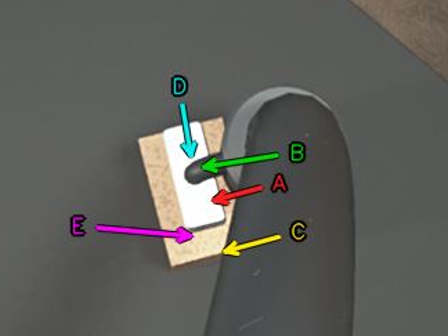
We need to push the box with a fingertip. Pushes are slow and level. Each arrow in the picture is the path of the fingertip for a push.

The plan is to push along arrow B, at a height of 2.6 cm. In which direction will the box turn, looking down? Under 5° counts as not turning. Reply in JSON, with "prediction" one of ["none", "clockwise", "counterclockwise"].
{"prediction": "counterclockwise"}
